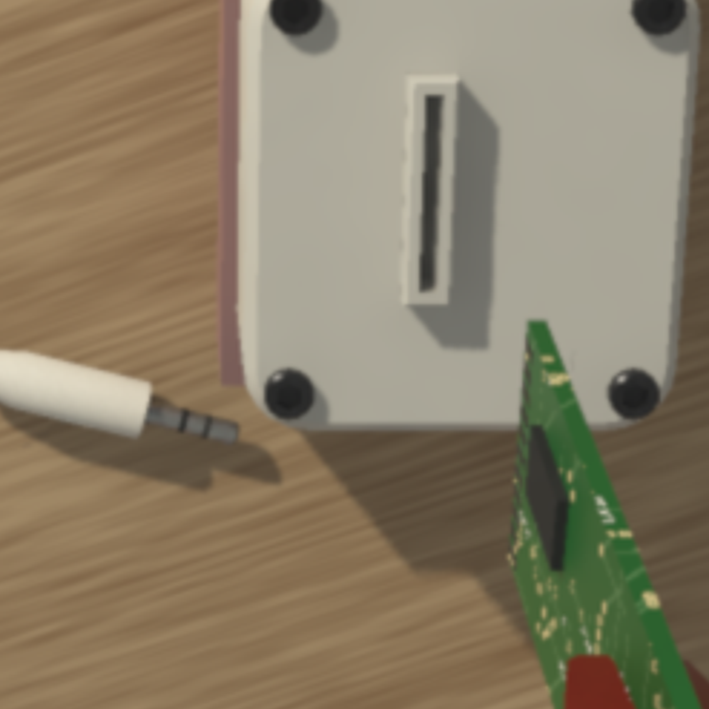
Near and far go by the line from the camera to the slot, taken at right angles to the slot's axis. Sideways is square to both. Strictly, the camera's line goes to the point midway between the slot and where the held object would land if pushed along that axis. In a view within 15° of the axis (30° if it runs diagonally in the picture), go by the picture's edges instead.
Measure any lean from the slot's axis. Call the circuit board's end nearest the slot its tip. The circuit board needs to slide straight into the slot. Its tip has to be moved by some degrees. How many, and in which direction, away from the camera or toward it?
8 degrees, away from the camera.
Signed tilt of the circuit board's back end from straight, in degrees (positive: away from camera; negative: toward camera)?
+8°
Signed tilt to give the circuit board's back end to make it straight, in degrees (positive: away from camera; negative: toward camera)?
-8°
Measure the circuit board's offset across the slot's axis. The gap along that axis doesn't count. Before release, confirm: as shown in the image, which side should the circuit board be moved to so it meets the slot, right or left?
Right
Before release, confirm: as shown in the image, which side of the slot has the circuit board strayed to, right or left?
Left
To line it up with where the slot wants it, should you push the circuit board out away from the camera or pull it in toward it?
Pull in
